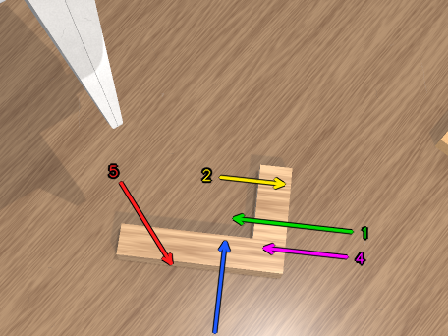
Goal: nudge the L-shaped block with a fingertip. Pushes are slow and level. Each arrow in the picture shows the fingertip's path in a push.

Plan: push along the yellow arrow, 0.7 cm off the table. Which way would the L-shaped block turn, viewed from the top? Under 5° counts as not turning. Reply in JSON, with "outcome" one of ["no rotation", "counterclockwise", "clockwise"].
{"outcome": "clockwise"}
